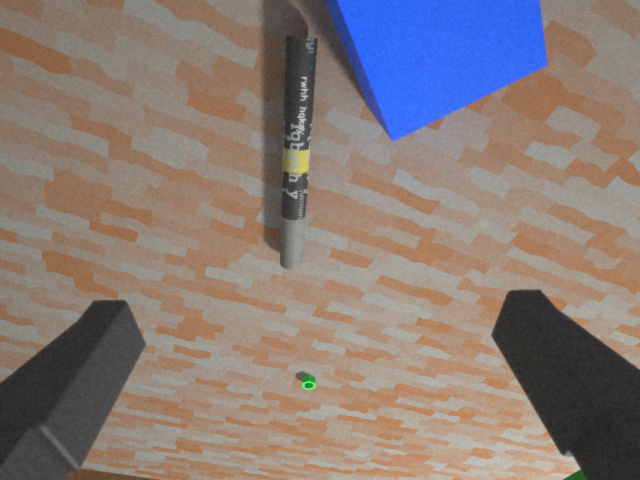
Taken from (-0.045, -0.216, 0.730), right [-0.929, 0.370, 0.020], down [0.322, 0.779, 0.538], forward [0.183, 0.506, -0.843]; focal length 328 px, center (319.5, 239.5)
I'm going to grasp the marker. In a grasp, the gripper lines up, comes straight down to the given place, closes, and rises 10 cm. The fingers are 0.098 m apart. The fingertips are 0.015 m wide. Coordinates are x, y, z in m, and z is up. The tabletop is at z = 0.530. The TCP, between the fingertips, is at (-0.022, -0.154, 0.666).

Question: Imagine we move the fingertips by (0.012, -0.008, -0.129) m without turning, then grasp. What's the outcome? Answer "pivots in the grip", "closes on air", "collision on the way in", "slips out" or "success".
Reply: success

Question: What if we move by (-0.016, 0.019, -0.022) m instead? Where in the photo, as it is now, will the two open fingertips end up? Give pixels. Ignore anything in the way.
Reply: (239, 297) and (519, 290)

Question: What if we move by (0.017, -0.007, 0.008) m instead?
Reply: (48, 348) and (440, 337)

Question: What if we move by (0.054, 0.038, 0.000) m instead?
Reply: (82, 433) and (355, 425)
